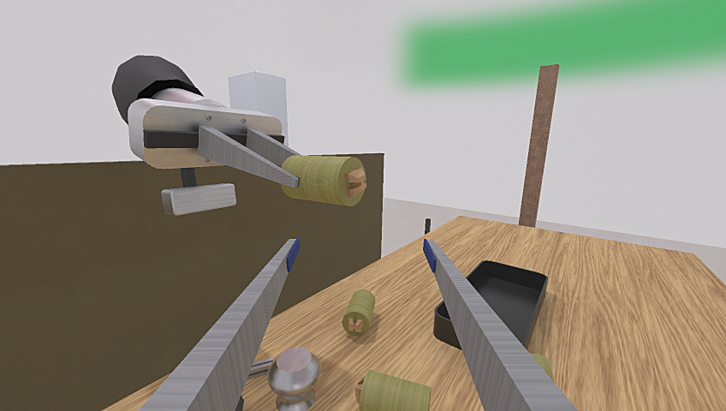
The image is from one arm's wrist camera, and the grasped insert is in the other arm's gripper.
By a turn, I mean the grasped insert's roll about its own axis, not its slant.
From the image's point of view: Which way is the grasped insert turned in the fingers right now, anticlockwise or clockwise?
anticlockwise
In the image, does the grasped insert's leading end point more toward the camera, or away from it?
toward
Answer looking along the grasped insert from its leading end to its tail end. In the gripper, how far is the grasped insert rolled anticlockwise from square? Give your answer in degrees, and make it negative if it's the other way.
11.6
